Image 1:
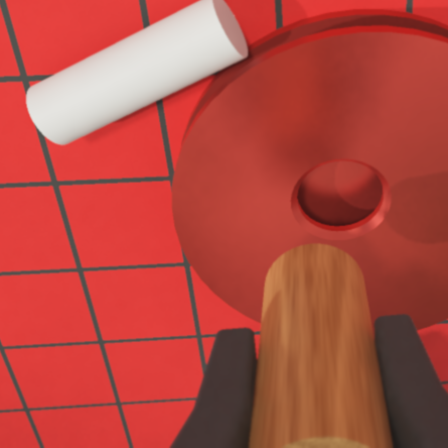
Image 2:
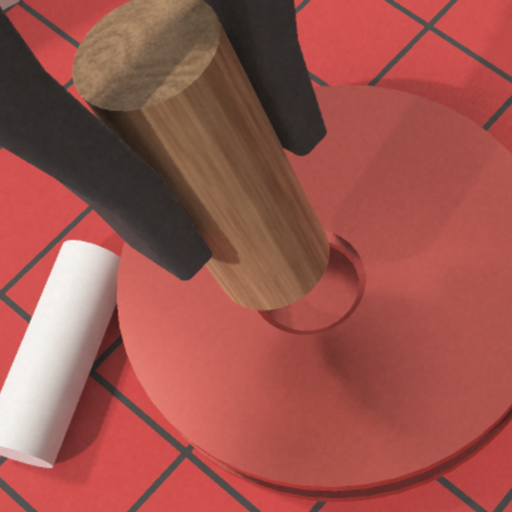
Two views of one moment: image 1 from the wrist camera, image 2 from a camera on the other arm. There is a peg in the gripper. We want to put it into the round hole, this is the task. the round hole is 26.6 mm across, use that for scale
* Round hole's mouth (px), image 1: (341, 201)
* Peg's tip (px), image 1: (314, 288)
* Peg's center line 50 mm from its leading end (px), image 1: (320, 434)
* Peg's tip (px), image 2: (273, 259)
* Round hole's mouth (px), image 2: (307, 280)
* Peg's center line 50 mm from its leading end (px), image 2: (180, 107)
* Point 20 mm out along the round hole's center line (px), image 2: (296, 244)
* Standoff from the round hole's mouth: 31.7 mm
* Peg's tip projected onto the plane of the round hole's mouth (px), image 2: (294, 315)
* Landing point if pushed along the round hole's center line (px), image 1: (309, 213)
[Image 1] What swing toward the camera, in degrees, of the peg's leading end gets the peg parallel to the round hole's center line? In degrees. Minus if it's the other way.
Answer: +12.0
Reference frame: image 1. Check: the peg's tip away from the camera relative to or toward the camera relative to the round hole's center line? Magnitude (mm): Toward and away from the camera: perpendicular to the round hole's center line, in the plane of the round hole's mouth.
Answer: Away, 3.4 mm
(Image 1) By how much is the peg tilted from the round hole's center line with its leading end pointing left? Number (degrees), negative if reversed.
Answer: -0.4
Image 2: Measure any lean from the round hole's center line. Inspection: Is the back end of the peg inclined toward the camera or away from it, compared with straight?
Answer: The back end is inclined 9.7° away from the camera.
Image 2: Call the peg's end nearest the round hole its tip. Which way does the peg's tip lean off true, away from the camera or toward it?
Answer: Toward
